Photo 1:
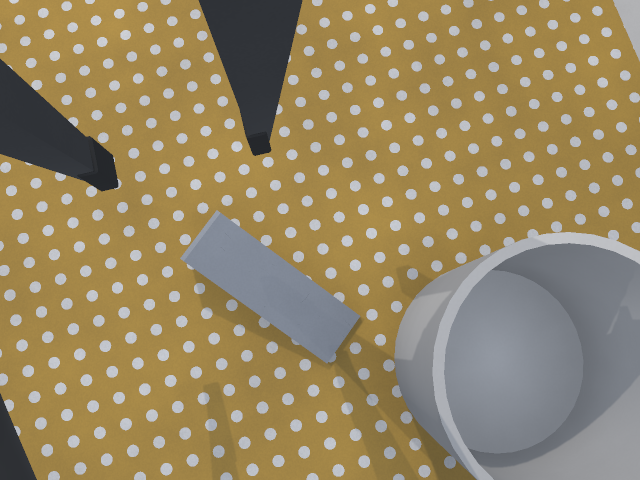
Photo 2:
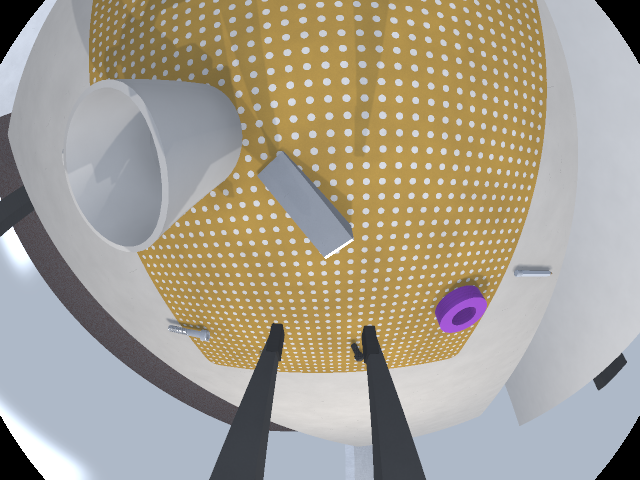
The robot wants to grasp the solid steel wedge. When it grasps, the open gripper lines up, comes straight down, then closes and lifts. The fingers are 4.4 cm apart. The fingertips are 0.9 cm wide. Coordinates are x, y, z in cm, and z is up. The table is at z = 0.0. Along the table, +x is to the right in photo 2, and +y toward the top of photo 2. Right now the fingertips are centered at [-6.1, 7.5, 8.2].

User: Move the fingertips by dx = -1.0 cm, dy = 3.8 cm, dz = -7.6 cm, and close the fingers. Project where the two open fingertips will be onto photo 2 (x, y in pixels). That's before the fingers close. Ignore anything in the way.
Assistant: [281, 209] and [341, 210]

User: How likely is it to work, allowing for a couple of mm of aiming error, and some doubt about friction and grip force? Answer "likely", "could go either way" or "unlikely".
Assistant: could go either way

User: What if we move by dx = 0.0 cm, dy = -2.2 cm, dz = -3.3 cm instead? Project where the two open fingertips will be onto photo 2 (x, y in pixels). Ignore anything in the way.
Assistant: [293, 310] and [353, 311]

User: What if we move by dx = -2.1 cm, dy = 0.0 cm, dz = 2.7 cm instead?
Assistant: [237, 366] and [324, 374]
